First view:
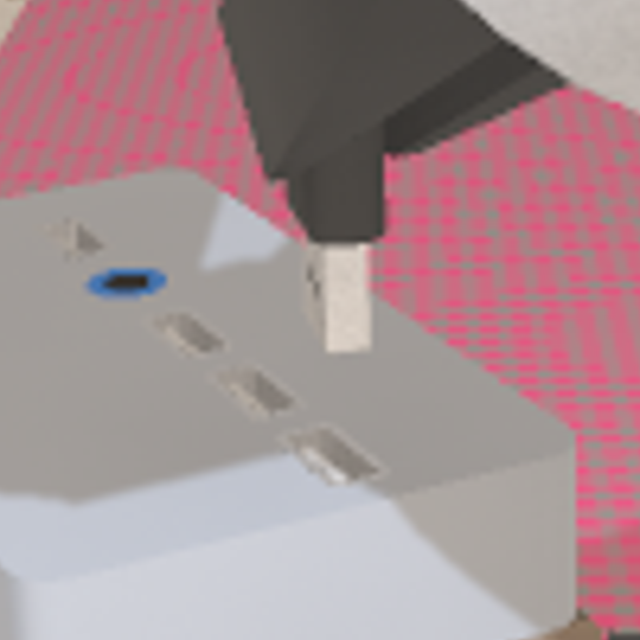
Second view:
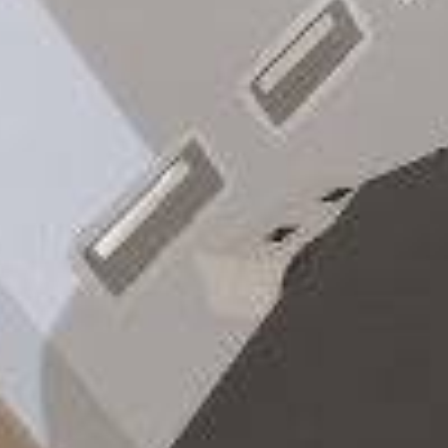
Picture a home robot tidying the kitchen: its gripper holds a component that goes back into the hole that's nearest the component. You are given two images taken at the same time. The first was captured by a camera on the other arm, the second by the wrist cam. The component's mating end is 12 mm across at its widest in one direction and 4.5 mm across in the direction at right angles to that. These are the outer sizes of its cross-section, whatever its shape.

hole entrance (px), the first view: (331, 455)
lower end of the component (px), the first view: (337, 333)
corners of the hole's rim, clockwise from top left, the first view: (284, 437), (326, 427), (381, 473), (337, 483)
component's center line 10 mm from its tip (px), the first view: (334, 238)
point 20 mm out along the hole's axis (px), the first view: (324, 272)
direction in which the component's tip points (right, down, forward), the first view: [0.04, 0.96, 0.28]
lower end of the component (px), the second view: (266, 239)
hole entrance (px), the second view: (156, 216)
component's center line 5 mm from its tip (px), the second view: (313, 243)
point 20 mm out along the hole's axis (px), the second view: (319, 232)
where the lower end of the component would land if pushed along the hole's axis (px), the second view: (162, 228)
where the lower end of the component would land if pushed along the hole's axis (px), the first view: (341, 453)

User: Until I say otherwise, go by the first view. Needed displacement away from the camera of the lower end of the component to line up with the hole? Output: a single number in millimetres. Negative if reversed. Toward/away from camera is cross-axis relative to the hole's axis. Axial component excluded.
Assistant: -0.3

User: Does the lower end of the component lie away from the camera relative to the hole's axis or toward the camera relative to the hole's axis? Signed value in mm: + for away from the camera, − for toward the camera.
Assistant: 0.3

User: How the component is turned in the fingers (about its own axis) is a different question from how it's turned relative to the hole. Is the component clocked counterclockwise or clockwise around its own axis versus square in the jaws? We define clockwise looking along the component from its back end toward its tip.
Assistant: clockwise

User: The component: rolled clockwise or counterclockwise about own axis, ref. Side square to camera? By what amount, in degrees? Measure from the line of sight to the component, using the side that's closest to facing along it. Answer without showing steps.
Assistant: counterclockwise, 10°

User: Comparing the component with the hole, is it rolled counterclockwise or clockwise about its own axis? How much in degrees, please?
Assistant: clockwise, 16°

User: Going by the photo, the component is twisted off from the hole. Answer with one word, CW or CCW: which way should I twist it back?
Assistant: CCW

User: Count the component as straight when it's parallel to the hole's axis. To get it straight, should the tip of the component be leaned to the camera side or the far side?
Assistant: Lean it 3° to the far side.

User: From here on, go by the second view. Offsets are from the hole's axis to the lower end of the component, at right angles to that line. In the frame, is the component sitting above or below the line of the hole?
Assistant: Below

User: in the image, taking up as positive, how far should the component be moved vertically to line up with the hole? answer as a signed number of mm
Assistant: +0.8 mm

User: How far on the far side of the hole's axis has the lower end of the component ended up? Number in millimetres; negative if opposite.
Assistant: 0.7
